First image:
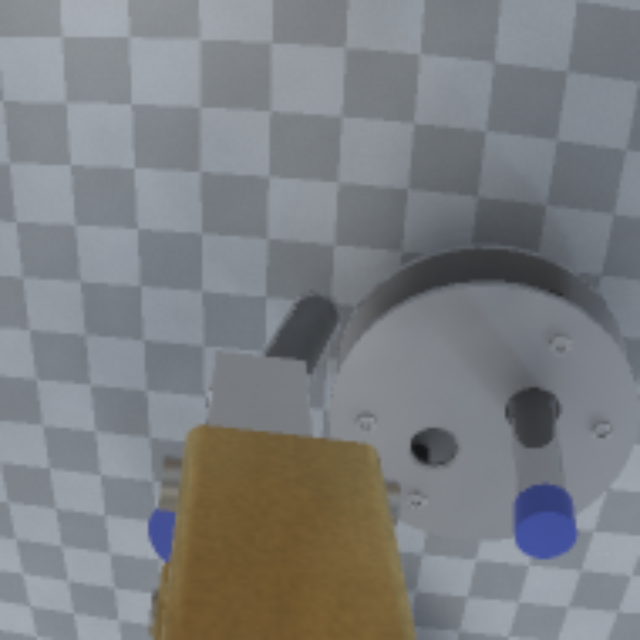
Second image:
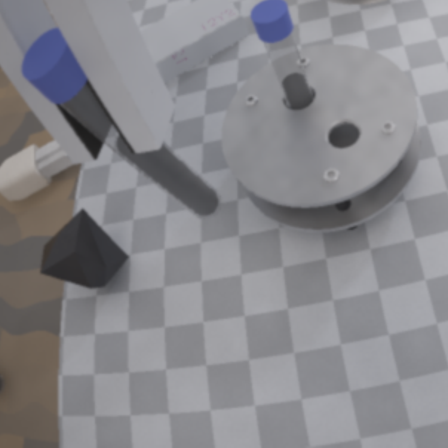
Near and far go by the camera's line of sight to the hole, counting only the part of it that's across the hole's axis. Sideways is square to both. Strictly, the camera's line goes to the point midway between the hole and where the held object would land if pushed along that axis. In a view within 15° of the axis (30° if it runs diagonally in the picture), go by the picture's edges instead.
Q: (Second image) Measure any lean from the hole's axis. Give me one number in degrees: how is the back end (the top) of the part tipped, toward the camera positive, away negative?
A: +5°
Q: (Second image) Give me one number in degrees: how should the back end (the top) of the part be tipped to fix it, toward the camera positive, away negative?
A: -5°
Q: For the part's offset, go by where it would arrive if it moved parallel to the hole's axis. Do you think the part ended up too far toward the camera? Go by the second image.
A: Yes
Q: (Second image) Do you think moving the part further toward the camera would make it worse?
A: Yes
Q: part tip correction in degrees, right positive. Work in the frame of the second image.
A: -7
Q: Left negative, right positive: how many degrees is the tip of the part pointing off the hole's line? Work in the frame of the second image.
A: 7°
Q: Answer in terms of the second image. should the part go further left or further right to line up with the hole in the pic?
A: further right
